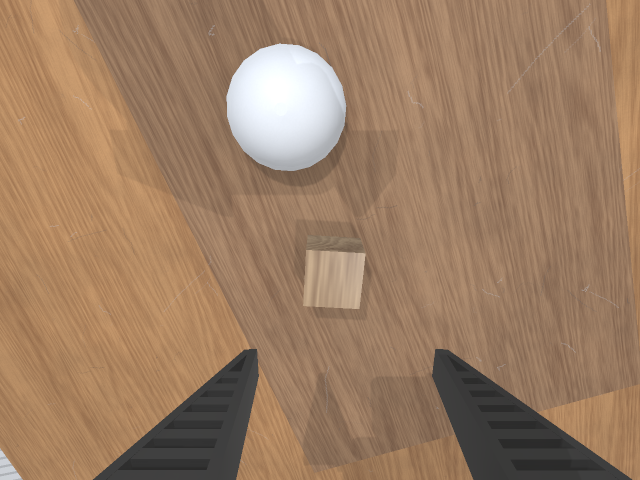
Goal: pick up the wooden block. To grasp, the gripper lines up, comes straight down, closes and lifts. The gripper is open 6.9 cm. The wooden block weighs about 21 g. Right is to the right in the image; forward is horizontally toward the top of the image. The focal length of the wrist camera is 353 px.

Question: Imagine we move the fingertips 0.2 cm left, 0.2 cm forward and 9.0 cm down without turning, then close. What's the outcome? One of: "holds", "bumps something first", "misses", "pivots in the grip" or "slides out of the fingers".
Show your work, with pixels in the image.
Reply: Open fingertips: (277, 268) and (386, 268)
Their height above the table: 1.2 cm
Way in: clear.
The fingers overlap it by 1.6 cm from their tips.
Width at the pads: 3.4 cm
Once gripped, the pads press on it head-on.
Weight: about 21 g
Center of mass: (332, 270), 0.1 cm horizontally from the middle of where it's gripped
The pads can hold that.
Answer: holds

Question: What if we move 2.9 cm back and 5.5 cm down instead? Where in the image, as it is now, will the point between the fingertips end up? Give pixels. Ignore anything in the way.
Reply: (337, 343)

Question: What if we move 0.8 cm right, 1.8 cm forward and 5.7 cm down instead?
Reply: (355, 265)

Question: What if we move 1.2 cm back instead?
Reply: (346, 387)

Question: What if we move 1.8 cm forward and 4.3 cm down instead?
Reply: (340, 275)
